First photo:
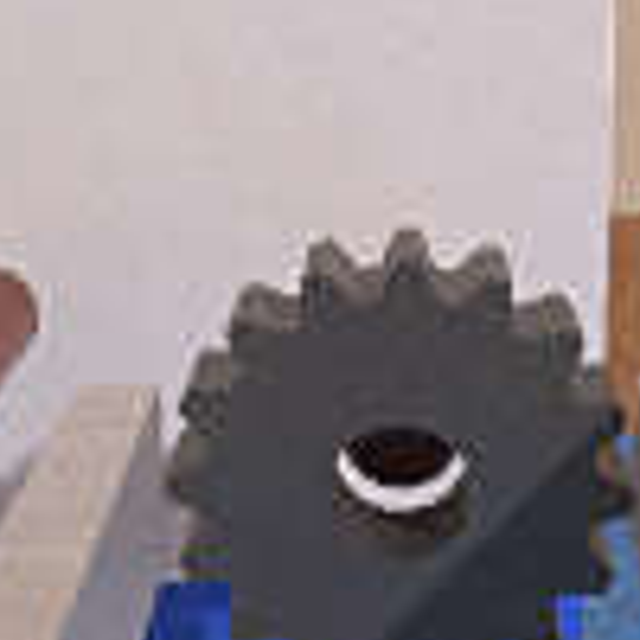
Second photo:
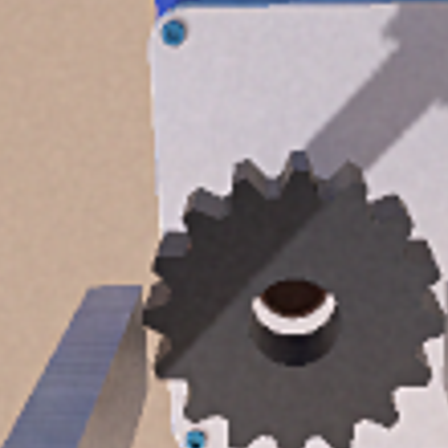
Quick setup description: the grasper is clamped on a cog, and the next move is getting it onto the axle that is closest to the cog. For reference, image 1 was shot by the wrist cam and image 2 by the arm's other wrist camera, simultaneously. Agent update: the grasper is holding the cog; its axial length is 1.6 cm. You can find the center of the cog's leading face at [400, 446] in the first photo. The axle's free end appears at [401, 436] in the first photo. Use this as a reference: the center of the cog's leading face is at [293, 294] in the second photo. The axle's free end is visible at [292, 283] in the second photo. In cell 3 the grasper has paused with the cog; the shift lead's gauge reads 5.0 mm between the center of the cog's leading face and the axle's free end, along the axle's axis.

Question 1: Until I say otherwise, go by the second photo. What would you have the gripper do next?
It's lined up and straight, so guide it straight on.
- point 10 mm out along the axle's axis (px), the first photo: [400, 464]
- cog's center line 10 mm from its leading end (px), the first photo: [400, 476]
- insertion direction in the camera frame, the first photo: [0.01, -0.41, 0.91]
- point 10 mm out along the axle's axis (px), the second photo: [293, 300]
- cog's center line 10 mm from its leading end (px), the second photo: [294, 311]
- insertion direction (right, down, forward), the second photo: [0.00, -0.41, 0.91]
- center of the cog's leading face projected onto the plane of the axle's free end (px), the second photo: [293, 285]
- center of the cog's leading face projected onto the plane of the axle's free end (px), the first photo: [400, 432]
